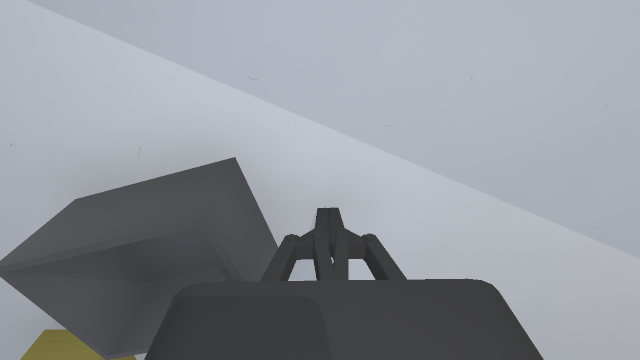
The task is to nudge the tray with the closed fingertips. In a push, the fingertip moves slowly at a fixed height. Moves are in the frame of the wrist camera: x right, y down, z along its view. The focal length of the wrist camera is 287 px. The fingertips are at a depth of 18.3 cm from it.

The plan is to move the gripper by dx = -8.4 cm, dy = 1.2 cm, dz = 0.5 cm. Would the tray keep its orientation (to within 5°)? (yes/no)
yes

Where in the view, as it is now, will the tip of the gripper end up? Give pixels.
[198, 232]

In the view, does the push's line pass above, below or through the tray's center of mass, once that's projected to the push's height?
Through it
